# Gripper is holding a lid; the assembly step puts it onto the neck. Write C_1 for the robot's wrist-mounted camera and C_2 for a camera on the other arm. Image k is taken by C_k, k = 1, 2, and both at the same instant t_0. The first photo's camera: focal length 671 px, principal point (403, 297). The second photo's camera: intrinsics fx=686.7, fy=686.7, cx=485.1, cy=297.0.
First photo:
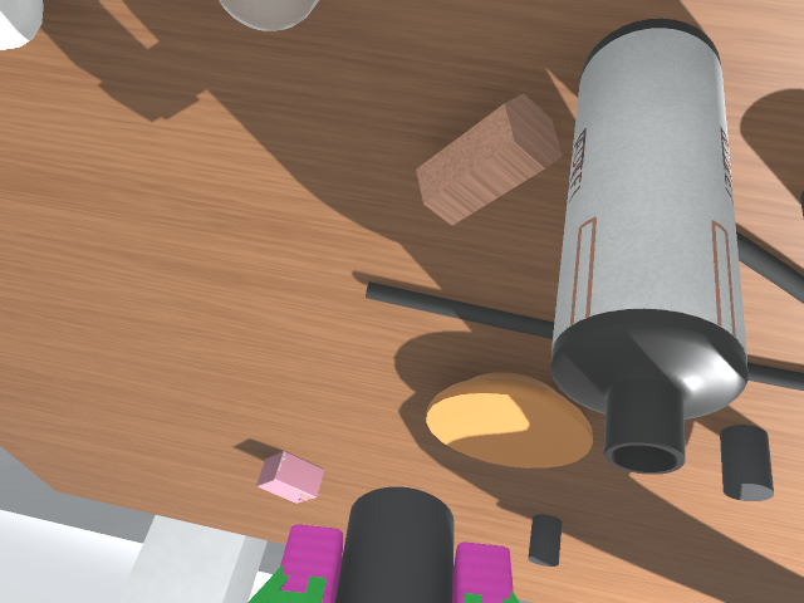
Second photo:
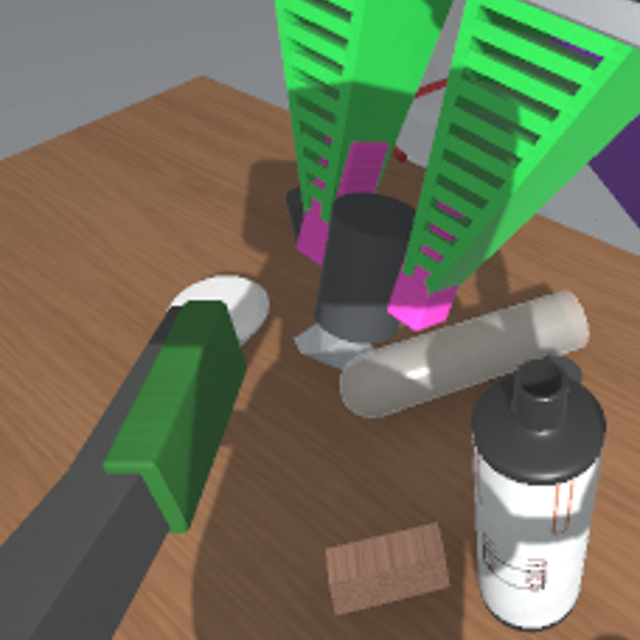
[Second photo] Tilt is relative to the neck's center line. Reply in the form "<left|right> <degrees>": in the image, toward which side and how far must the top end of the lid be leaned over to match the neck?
left 17
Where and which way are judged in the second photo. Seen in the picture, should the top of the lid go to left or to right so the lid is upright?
left
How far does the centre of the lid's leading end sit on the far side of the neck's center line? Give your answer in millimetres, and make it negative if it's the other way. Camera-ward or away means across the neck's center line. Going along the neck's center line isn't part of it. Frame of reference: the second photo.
11
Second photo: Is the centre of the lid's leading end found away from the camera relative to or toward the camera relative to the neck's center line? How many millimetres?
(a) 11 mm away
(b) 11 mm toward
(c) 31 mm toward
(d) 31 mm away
a
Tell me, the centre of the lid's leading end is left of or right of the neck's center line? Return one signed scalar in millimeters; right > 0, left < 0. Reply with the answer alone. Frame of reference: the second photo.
-41
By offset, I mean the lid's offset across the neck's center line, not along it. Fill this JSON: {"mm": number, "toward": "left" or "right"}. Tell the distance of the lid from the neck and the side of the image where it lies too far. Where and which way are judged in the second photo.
{"mm": 41, "toward": "left"}
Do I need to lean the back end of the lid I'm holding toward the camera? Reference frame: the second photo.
Yes.
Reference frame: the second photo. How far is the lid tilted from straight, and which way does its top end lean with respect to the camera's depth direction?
9 degrees, top end away from the camera
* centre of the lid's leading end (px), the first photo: (401, 518)
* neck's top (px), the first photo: (643, 459)
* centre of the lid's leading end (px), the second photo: (357, 318)
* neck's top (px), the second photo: (541, 378)
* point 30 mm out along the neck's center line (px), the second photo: (546, 279)
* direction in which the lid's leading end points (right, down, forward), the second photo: [-0.27, 0.82, 0.51]
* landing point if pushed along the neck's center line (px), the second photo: (364, 355)
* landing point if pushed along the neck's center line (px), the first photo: (415, 455)
